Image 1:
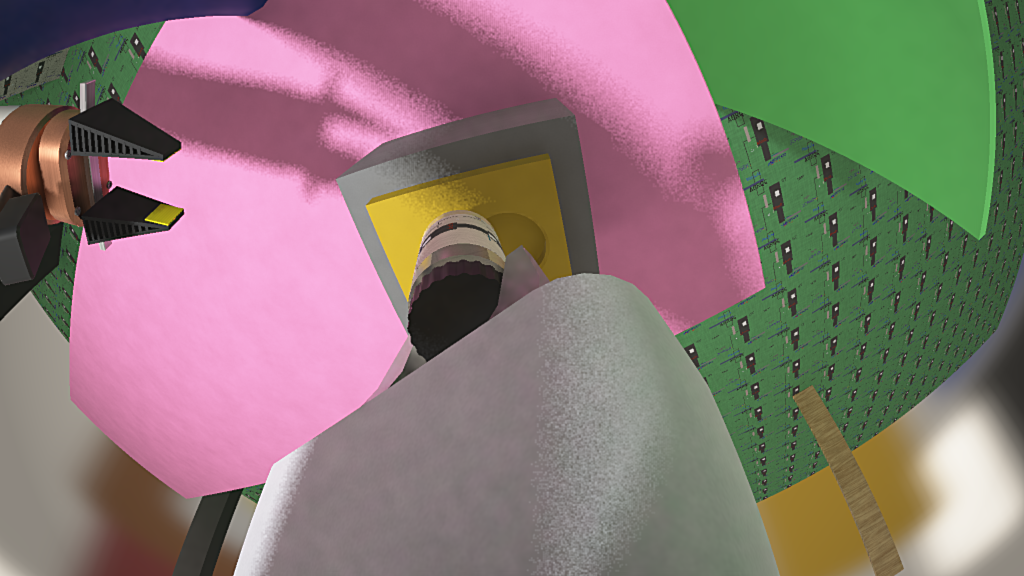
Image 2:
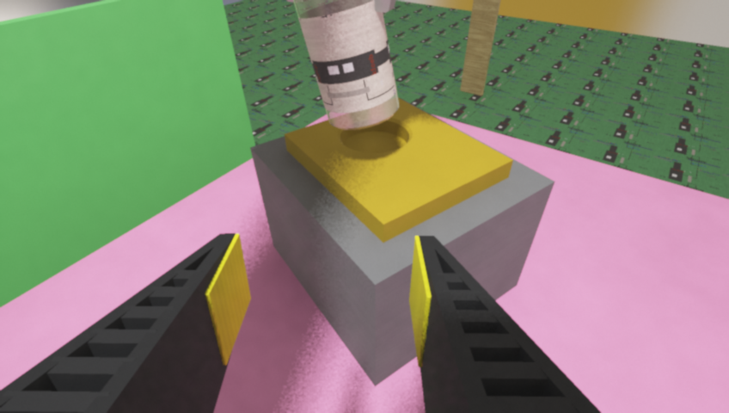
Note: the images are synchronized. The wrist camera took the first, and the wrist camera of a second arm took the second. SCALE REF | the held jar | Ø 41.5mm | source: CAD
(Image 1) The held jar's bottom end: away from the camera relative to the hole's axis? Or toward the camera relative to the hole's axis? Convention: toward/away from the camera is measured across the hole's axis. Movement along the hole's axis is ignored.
toward
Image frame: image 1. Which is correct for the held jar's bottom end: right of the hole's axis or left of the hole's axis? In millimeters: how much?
left, 28 mm
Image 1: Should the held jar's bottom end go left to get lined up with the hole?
no
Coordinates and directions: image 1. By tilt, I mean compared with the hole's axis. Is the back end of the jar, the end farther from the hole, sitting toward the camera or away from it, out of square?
Toward the camera
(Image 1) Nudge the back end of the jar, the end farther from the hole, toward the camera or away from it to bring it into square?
Away from it
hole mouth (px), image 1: [508, 249]
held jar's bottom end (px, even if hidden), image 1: [459, 246]
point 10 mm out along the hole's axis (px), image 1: [508, 257]
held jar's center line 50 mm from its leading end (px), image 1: [462, 284]
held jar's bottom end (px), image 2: [364, 115]
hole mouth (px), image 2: [374, 133]
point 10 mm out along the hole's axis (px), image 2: [374, 119]
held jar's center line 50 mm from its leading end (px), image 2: [342, 23]
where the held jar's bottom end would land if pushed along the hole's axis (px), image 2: [365, 157]
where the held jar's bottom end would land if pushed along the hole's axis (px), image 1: [465, 224]
